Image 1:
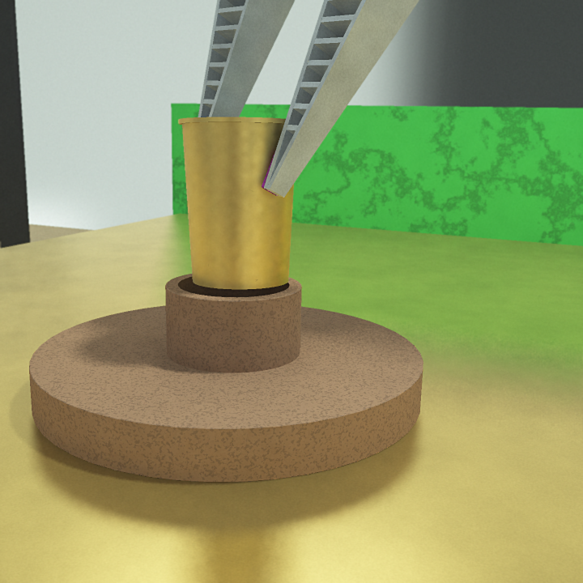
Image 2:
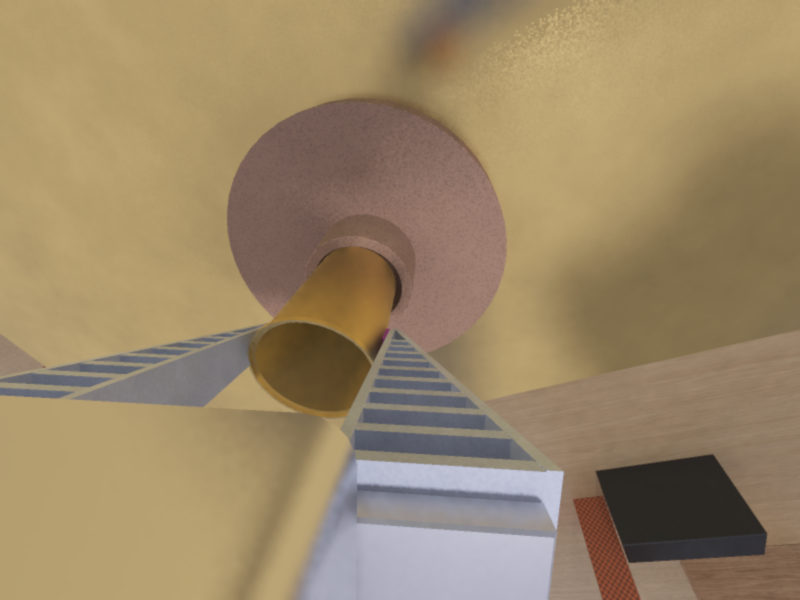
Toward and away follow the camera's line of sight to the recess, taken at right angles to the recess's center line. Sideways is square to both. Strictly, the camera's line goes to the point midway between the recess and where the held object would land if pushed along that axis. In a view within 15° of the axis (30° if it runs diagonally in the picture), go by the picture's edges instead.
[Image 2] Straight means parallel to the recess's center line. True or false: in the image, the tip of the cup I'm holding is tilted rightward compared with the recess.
True
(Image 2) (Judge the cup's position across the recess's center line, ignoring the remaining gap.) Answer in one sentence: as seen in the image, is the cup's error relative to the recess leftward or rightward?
Its error is leftward.
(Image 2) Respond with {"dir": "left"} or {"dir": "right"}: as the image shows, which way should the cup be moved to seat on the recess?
{"dir": "right"}
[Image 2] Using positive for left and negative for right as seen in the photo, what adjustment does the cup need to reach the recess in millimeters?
-1.3 mm
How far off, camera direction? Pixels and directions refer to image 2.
3.6 mm too close to the camera.
